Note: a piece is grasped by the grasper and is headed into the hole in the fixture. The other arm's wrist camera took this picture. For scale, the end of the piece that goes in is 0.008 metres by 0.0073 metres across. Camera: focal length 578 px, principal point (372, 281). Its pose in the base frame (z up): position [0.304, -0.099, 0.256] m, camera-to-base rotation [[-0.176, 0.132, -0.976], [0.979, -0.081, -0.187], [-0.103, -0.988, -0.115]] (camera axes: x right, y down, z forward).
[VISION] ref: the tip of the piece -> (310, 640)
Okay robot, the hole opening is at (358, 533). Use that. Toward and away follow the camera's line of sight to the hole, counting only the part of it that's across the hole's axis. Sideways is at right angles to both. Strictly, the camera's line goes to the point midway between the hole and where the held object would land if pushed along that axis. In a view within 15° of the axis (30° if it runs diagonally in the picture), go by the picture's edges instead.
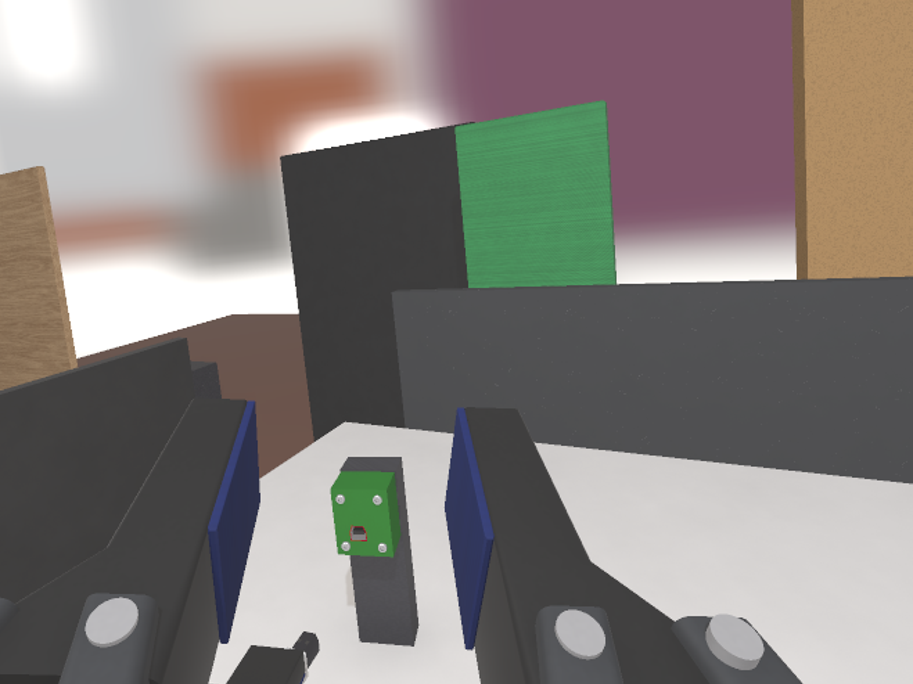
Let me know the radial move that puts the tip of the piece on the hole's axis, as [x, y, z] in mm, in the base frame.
[0.0, -0.5, 0.6]
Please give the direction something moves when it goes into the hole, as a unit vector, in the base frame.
[-1.00, 0.06, 0.00]
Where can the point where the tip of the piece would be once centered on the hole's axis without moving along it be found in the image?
(309, 638)
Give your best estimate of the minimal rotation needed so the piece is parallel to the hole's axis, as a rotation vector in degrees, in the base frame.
[0, 1, 8]
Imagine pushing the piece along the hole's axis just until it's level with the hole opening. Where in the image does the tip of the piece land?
(359, 534)
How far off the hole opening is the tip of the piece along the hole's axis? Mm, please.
78.7 mm
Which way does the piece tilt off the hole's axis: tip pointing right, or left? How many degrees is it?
Hard to tell from this view: probably between 14° left and 23° right. I'd look again from closer, or from another side.
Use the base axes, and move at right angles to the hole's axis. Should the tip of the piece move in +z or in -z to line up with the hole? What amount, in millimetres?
+z, 0.6 mm
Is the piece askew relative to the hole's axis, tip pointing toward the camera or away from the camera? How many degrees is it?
Hard to tell from this view: somewhere between 13° toward and 23° away. A closer look or another angle would help.
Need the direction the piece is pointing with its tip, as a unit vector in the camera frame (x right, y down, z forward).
[0.37, -0.13, 0.92]
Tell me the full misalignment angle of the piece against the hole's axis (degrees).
8°
